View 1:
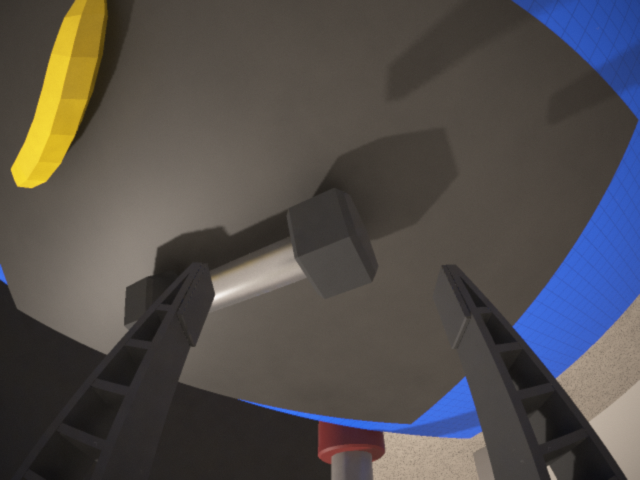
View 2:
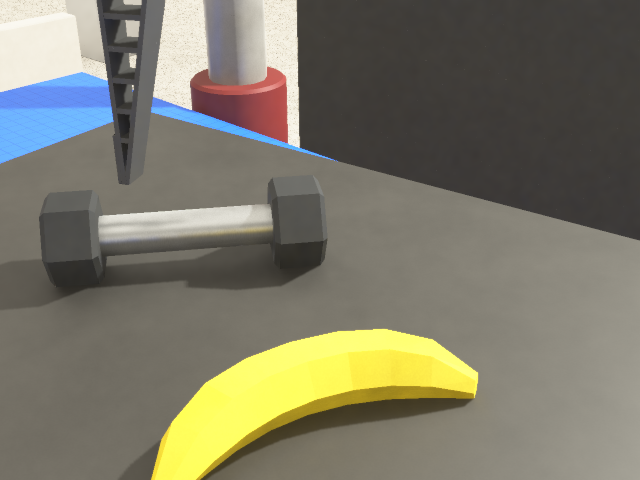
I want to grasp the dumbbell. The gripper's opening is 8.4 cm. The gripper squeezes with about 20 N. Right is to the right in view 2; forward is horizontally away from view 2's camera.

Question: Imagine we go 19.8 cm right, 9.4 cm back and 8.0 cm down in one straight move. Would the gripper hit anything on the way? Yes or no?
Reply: Yes
